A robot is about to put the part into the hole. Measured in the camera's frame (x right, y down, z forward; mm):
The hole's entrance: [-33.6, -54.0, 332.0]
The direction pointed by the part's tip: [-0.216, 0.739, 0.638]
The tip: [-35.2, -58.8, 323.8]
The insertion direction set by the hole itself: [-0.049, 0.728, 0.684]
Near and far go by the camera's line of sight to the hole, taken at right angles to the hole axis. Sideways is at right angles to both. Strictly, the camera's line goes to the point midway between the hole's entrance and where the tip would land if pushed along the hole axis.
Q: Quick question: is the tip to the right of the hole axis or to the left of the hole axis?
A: left
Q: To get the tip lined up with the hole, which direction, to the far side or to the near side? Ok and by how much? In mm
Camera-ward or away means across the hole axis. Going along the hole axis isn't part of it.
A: far side, 2.5 mm
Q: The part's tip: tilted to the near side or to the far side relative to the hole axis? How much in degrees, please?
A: near side, 2°
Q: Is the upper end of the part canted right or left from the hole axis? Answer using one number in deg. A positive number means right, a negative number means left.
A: 10
